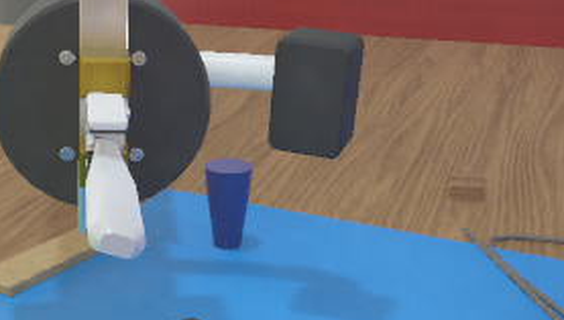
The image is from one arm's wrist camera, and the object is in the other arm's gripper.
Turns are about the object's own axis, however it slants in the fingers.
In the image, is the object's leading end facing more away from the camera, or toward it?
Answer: toward
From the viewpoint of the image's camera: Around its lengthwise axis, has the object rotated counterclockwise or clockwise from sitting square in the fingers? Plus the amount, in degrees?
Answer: clockwise, 16 deg
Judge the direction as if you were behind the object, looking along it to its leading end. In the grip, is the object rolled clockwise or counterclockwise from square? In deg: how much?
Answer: counterclockwise, 16 deg
